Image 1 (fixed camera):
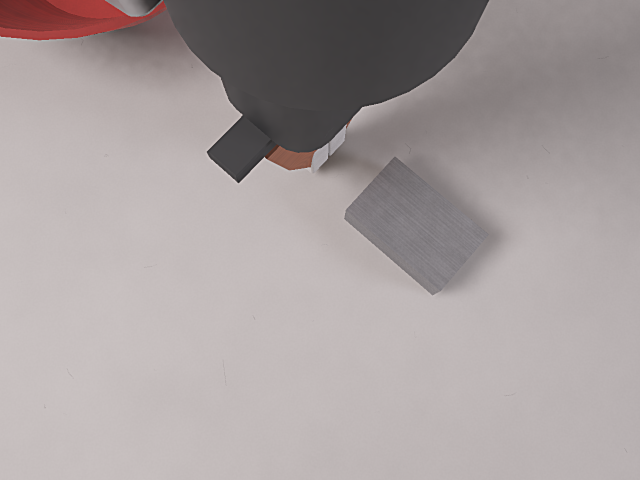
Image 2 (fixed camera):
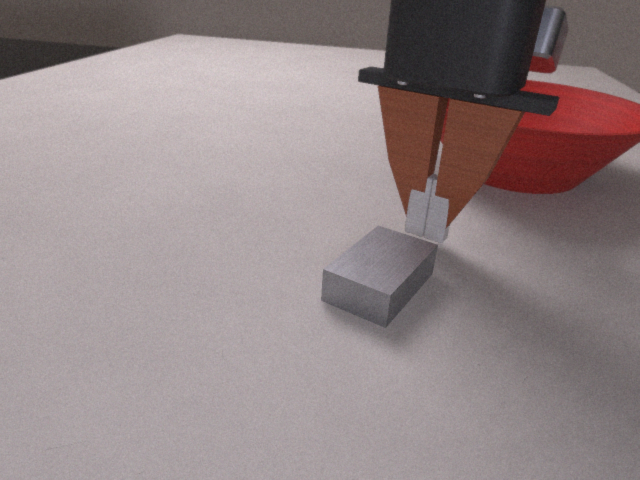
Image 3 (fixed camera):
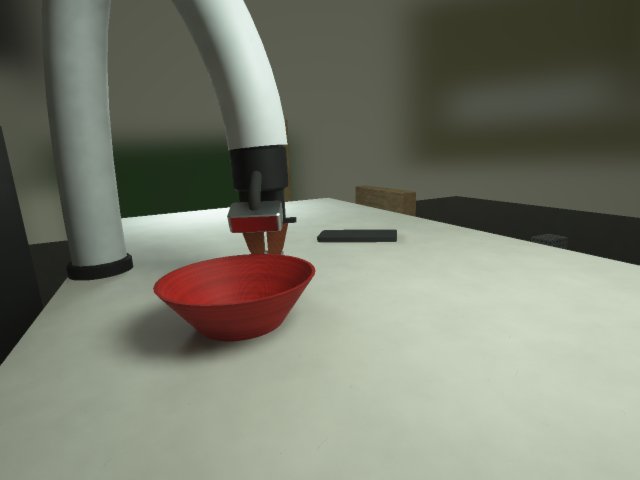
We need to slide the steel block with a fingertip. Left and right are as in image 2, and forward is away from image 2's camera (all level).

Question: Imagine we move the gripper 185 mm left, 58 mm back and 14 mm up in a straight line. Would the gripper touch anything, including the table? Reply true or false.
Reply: true
